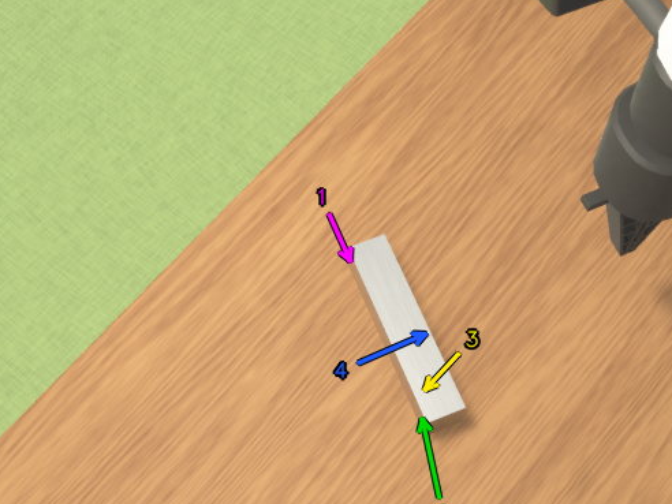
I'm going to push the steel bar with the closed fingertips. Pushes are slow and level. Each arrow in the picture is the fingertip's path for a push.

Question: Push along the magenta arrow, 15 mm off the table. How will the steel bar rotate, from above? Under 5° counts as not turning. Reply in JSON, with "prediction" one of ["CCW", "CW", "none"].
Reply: {"prediction": "none"}
